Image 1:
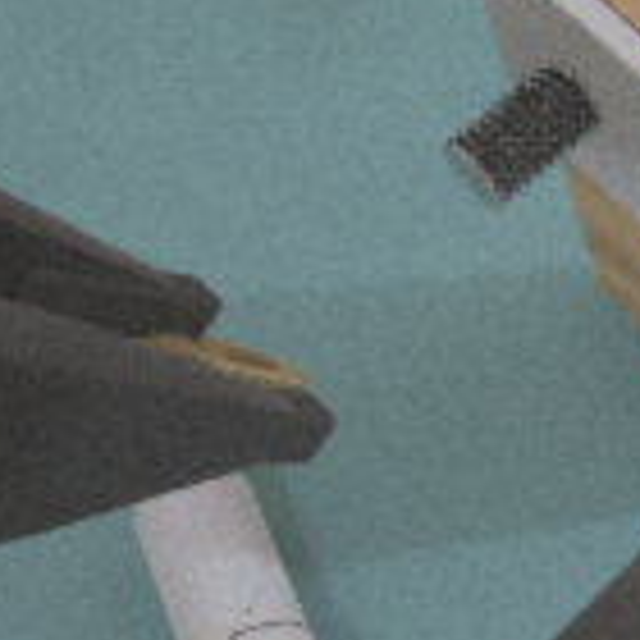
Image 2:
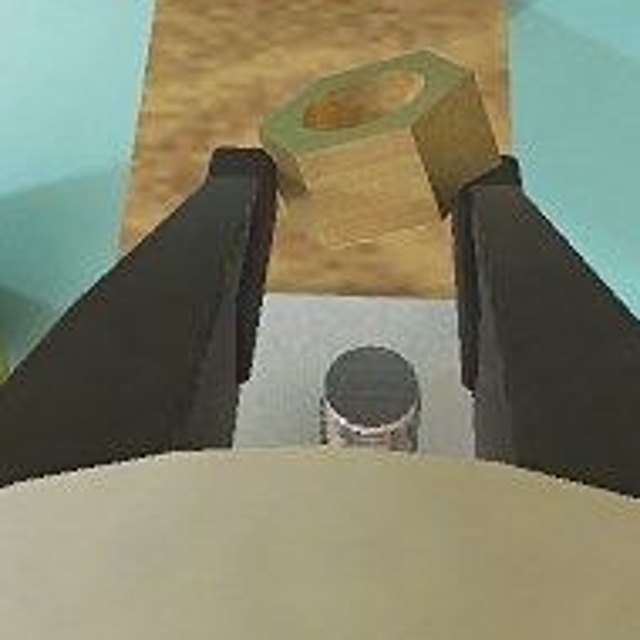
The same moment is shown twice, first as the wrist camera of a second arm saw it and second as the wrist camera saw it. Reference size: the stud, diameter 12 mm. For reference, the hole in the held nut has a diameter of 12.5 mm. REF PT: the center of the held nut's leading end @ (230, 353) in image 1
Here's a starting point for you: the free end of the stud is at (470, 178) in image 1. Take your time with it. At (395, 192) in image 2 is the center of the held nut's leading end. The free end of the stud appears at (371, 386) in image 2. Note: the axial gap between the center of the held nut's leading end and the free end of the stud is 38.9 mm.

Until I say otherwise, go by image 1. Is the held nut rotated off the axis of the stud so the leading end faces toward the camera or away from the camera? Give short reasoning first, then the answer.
If it were straight, the held nut would be seen about 87° from end-on
It's seen about 99° from end-on
Its rear end leans 99 - 87 = 12° away from the camera, so its leading end points toward the camera
Final answer: Toward

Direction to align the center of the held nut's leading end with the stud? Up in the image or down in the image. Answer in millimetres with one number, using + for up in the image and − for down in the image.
-1.9
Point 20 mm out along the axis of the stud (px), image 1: (354, 272)
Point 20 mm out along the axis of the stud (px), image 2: (375, 290)
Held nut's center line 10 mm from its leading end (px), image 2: (363, 102)
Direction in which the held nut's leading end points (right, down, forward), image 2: [0.31, 0.88, 0.35]
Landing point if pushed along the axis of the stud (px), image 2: (384, 394)
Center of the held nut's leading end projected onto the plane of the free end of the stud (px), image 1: (461, 167)
